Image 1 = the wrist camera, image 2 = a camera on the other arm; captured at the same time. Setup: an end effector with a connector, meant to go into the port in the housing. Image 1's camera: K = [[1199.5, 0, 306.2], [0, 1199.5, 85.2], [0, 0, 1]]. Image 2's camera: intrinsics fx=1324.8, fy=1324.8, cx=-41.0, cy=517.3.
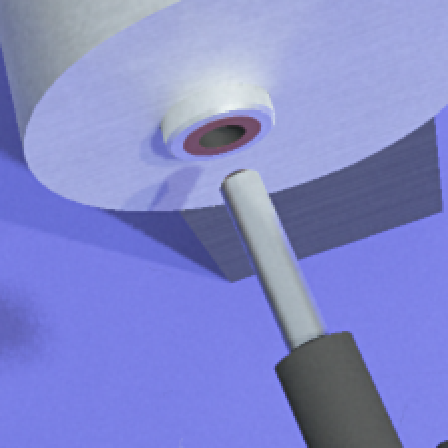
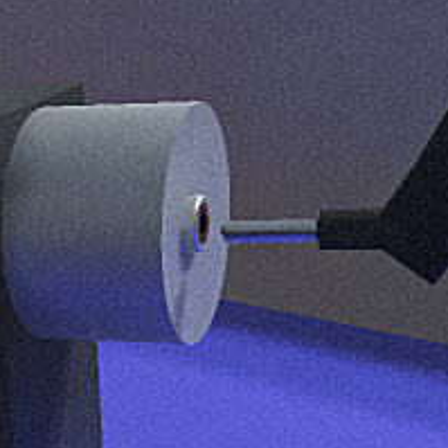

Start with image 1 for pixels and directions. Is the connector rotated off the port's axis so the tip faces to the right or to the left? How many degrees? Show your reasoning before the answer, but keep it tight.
Tip at (236, 176)
20 mm back along its center line: (322, 373)
If it were straight, that would be at (298, 383)
The difference has a component of 25.7 px to the right
At about 11.67 px/mm, that's 25.7 / 11.67 = 2.2 mm
Its rear end leans asin(2.2 / 20) = 6° that way, so its tip points to the left
So: 6° left
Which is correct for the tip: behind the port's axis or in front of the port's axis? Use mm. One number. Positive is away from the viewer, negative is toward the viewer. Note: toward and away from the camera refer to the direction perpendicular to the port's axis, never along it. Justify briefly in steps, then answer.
Image 1: tip at (236, 176), port at (222, 135)
Image 2: tip at (222, 232), port at (203, 223)
Let g be the gap along the axis, d the offset away from image 1's camera, and s the offset to the right in image 1
s ≈ 0.2 mm
In image 1 it looks 4.0 mm out along the axis: 0.91 g + 0.41 d = 4.0
In image 2 it looks 1.5 mm across the axis (down is positive): 0.99 d - 0.15 s = 1.5
Solving: g = 3.7 mm, d = 1.5 mm
So: +1.5
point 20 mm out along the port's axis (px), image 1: (283, 338)
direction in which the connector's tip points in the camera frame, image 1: [-0.39, -0.81, 0.43]
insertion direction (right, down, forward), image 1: [-0.29, -0.85, 0.43]
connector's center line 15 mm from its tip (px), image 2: (303, 230)
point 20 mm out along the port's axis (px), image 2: (309, 224)
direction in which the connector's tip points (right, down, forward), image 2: [-0.94, -0.05, 0.34]
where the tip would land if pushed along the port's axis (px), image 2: (203, 231)
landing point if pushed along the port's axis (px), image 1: (226, 141)
